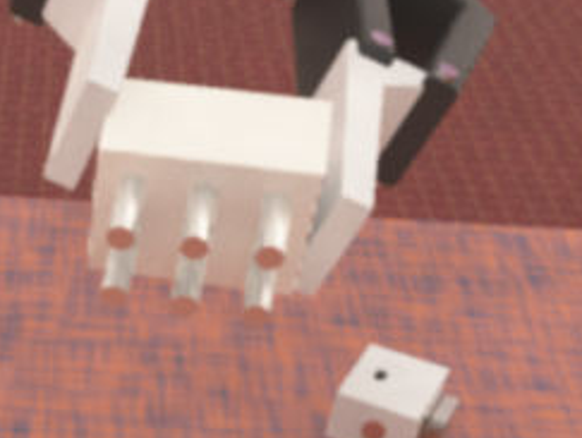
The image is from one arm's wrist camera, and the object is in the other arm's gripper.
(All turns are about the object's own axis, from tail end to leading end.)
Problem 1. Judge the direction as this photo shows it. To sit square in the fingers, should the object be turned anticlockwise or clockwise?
clockwise
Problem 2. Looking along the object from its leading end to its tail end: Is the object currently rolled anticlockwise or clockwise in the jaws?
anticlockwise
